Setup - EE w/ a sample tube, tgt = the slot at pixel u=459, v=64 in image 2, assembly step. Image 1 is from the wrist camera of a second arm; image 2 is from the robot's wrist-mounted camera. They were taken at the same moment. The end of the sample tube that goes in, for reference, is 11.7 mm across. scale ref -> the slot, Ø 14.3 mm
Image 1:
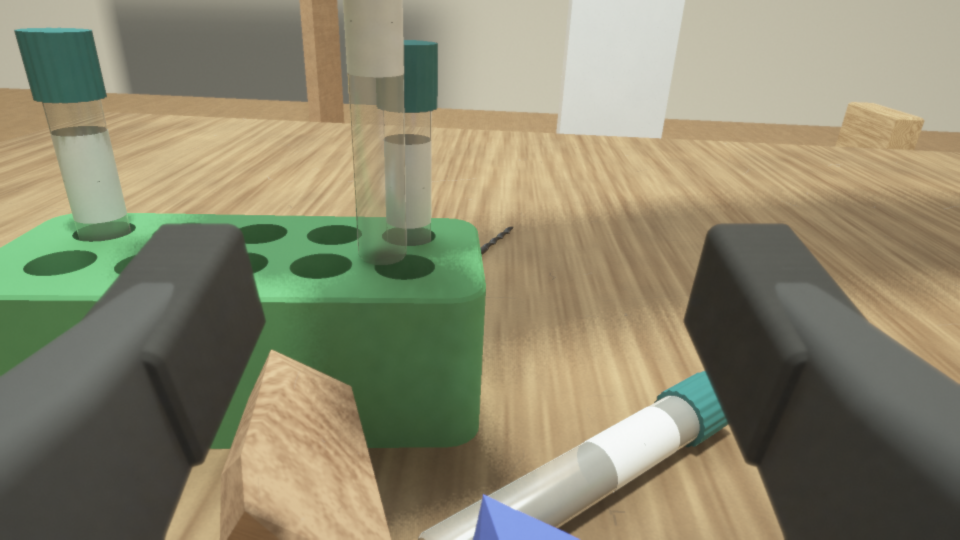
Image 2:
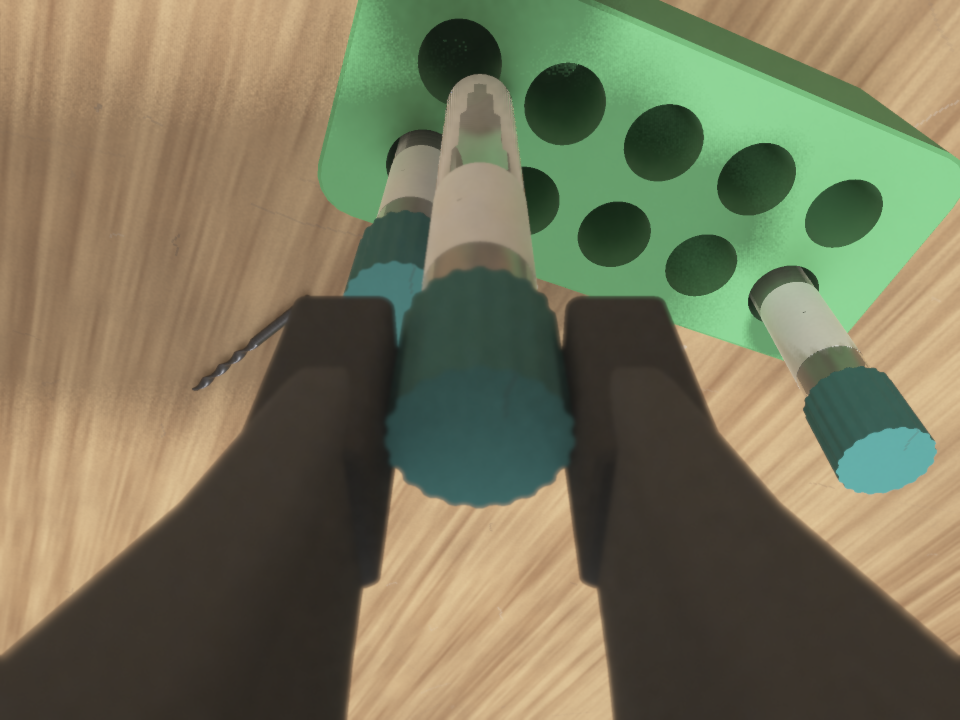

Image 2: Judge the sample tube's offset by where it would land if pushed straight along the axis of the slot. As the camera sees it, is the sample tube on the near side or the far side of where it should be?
the far side
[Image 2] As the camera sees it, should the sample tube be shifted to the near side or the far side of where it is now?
the near side
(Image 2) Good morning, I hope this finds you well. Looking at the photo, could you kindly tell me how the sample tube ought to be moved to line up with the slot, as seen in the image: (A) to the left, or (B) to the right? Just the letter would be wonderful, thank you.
A
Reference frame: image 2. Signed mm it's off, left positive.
-4.0 mm
